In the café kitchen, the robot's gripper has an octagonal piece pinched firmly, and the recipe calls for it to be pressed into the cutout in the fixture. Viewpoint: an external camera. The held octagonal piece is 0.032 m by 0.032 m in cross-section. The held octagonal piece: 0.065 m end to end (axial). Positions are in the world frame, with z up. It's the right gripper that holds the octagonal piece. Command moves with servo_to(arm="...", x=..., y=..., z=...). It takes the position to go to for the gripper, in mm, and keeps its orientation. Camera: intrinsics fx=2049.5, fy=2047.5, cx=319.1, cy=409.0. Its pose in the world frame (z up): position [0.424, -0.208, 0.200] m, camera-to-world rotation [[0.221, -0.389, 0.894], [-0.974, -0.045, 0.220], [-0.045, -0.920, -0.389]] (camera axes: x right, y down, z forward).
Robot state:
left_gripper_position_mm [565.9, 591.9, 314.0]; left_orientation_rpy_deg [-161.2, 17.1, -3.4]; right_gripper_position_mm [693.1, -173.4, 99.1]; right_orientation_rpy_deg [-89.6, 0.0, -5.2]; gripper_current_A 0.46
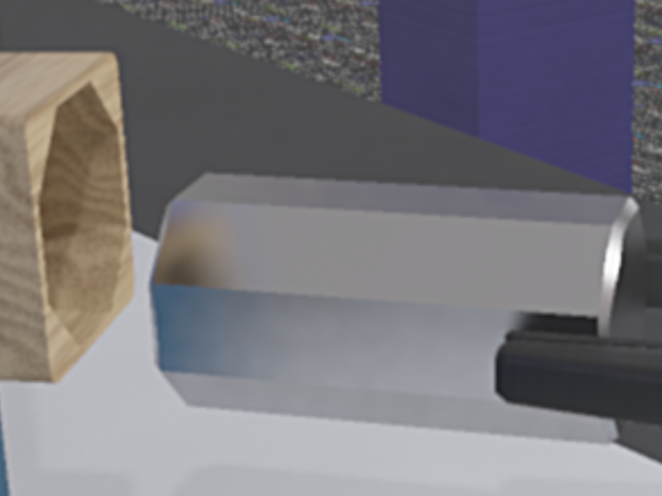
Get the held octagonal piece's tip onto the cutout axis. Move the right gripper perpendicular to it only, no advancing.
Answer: servo_to(arm="right", x=660.7, y=-173.4, z=121.0)
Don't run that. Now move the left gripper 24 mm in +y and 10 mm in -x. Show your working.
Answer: Now at [565.9, 591.9, 314.0]
Move by [-10.0, 24.0, 0.0]
x: 565.9 - 10.0 = 555.9
y: 591.9 + 24.0 = 615.9
z: 314.0 + 0.0 = 314.0
Answer: servo_to(arm="left", x=555.9, y=615.9, z=314.0)
